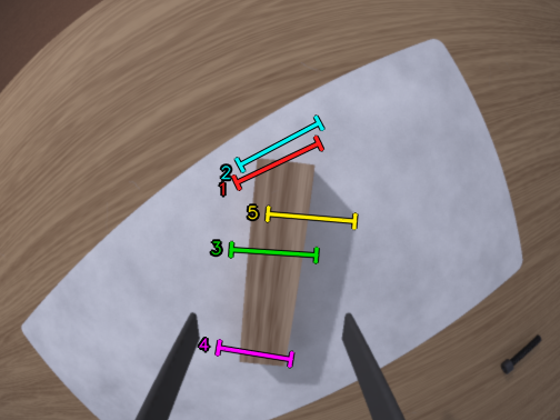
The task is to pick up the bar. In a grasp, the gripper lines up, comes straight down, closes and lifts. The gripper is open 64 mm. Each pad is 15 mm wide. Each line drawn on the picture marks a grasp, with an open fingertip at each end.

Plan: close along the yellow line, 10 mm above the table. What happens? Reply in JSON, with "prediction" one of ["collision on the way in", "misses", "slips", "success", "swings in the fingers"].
{"prediction": "collision on the way in"}
